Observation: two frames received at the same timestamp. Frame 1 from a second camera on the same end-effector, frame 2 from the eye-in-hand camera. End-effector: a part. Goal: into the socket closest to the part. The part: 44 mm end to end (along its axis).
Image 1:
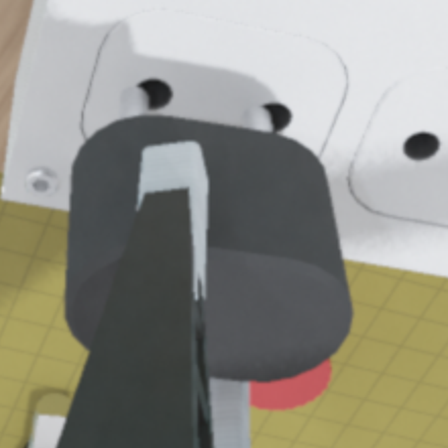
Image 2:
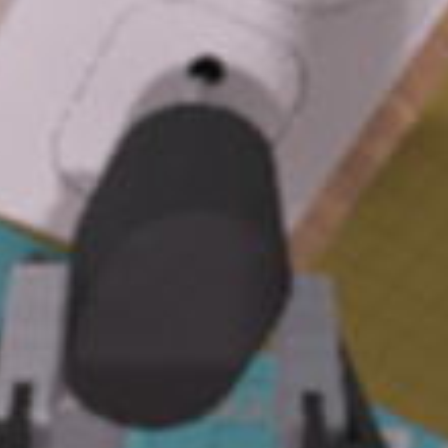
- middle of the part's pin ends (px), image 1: (194, 106)
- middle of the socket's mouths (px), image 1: (213, 106)
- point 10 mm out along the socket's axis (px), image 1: (217, 147)
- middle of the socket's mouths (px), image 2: (177, 120)
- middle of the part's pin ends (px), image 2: (169, 138)
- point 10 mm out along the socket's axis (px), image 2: (178, 157)
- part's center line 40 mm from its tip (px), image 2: (174, 311)
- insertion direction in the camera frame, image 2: [0.00, -0.53, 0.85]
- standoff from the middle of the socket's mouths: 0.7 mm
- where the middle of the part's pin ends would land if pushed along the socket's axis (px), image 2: (169, 135)
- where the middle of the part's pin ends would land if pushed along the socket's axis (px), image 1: (194, 103)
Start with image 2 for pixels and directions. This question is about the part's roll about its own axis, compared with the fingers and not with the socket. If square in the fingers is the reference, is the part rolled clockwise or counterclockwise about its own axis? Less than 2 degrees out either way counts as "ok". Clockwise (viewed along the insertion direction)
clockwise
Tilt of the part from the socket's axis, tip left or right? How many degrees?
0 degrees
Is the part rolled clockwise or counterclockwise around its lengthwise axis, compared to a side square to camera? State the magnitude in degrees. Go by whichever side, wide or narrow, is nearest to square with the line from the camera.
clockwise, 26 degrees
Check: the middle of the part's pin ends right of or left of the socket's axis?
left
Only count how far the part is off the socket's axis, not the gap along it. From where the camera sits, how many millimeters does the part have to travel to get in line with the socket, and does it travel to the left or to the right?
1.2 mm, to the right
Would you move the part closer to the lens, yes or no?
Yes
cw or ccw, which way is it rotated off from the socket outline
ccw
